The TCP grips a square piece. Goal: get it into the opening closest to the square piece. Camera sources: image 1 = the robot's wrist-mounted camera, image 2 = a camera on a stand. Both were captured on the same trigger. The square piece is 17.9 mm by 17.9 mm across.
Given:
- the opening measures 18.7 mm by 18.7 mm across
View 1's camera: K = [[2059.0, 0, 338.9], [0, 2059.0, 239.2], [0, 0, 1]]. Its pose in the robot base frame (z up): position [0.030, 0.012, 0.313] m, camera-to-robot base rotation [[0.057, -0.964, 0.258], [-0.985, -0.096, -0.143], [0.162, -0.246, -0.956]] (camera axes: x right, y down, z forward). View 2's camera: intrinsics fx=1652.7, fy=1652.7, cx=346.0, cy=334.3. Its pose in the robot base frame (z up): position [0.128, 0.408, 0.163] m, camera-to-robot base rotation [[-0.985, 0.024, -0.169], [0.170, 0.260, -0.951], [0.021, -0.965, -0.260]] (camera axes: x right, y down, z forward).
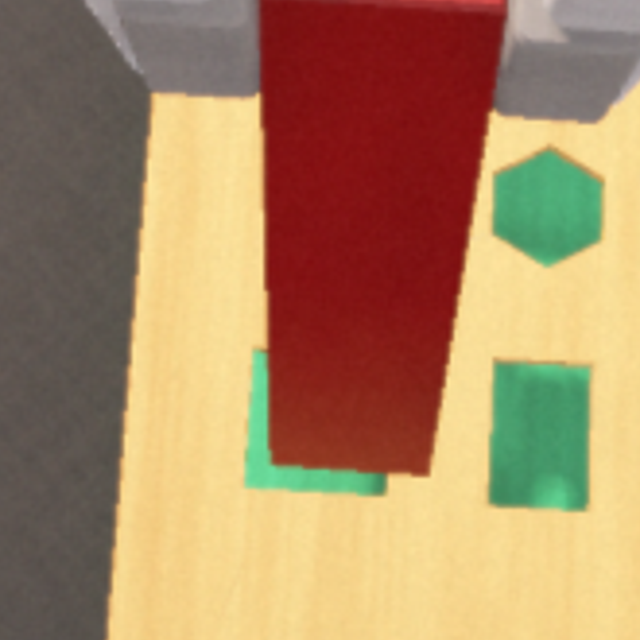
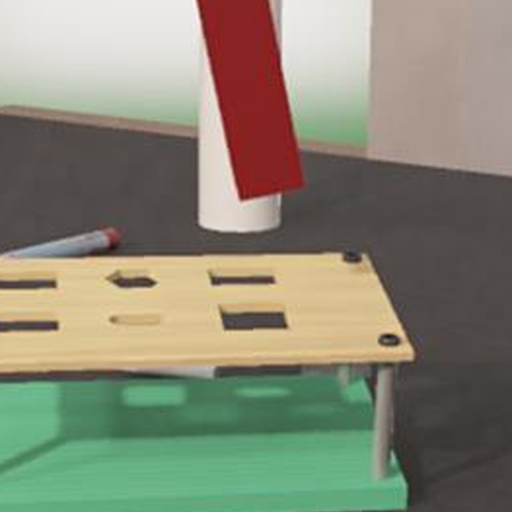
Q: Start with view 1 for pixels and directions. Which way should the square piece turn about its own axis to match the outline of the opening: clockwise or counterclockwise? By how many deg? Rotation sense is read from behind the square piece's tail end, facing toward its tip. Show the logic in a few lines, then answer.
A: Across its tip, its midline runs from (279, 393) to (429, 404)
Matched to the opening, that would run from (279, 394) to (429, 403)
So it's rolled about 1° clockwise
Answer: Counterclockwise, 1 degree

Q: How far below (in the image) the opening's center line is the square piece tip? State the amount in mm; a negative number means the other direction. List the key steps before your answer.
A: Tip at (354, 399), opening at (319, 421)
Gap along the axis ≈ 36.2 mm
Pushed straight in, it lands at (350, 450)
Its miss has a component of 28.5 px down in the image
Scale that way ≈ 7.61 px/mm
Offset = 28.5 / 7.61 = 3.7 mm
Answer: 3.7

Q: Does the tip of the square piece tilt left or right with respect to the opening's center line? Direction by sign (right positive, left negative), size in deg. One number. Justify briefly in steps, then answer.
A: Tip at (354, 399)
50 mm back along its center line: (369, 185)
If it were straight, that would be at (361, 296)
The difference has a component of 9.0 px right
At about 11.05 px/mm, that's 9.0 / 11.05 = 0.8 mm
Its tail end leans asin(0.8 / 50) = 1° that way, so its tip points left
Answer: -1

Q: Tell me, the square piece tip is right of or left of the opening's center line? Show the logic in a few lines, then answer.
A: Tip at (354, 399), opening at (319, 421)
Gap along the axis ≈ 36.2 mm
Pushed straight in, it lands at (350, 450)
Its miss has a component of 32.0 px right
Scale that way ≈ 7.68 px/mm
Offset = 32.0 / 7.68 = 4.2 mm
Answer: Right

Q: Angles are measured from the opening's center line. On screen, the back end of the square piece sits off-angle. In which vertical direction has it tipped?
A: Up

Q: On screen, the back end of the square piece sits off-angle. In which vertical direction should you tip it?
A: Down

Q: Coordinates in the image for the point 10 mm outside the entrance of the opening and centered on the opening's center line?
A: (318, 407)

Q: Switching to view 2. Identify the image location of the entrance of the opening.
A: (254, 316)

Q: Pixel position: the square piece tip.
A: (269, 184)

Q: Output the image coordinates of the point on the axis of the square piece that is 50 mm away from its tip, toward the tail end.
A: (232, 2)

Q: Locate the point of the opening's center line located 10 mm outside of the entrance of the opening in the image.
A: (255, 282)

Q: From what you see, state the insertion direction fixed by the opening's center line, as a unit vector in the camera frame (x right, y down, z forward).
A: [-0.05, 0.91, 0.41]

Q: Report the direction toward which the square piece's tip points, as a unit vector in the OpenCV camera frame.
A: [0.17, 0.89, 0.43]

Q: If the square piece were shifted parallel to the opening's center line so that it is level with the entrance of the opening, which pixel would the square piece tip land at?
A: (265, 309)

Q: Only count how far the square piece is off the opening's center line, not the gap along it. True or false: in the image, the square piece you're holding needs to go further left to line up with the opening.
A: True

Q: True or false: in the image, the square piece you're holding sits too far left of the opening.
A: False
